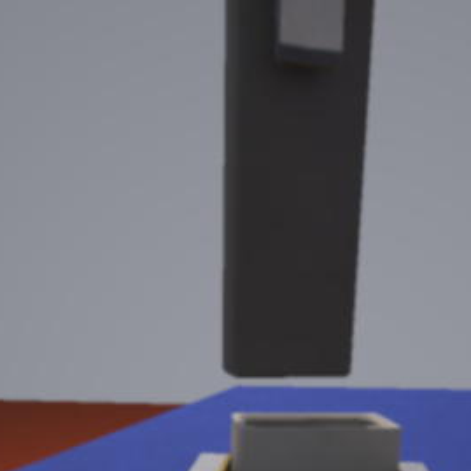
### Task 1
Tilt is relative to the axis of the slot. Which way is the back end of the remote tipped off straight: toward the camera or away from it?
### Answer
The back end is tipped toward the camera.
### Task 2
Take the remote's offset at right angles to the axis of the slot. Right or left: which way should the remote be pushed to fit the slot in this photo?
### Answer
It should be pushed to the right.
